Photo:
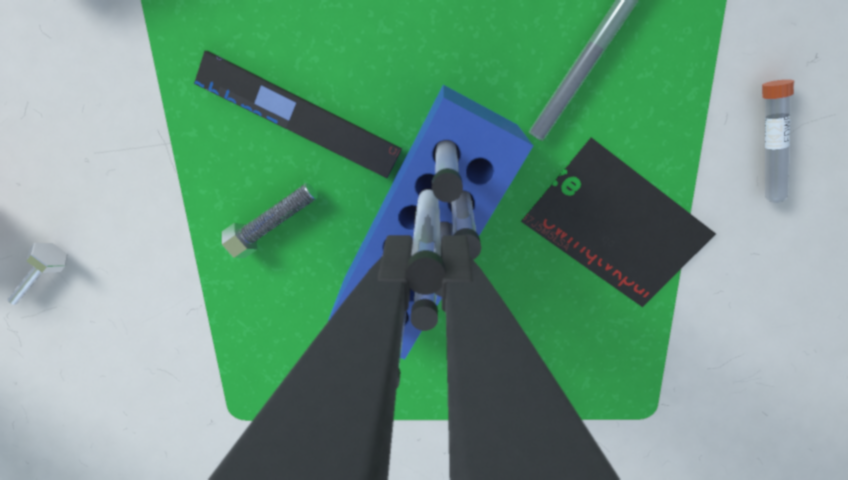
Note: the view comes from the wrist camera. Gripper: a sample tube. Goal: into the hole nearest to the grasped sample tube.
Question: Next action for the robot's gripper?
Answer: Swing the sample tube's back end 5 degrees further from the camera, pivoting on its tip. Shift the sample tube 3 mm nearer to the camera. Then push it straight in.
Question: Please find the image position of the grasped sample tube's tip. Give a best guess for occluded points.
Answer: [428, 199]
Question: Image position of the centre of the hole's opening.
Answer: [428, 186]
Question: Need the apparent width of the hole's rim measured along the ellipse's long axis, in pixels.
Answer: 27
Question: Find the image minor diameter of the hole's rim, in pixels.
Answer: 26
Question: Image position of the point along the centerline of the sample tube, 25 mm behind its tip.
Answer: [427, 215]
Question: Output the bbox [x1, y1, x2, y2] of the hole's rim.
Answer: [415, 173, 442, 199]
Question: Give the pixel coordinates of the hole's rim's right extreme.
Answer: [442, 188]
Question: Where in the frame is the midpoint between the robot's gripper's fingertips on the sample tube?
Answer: [427, 249]
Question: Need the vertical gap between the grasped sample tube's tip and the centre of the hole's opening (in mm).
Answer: 8
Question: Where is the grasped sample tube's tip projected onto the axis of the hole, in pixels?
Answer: [428, 192]
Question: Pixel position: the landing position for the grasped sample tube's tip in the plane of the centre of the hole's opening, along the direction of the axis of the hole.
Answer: [428, 193]
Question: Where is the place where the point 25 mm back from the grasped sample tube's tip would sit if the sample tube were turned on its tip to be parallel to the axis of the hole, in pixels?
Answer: [426, 220]
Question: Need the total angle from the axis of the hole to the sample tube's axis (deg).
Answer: 5
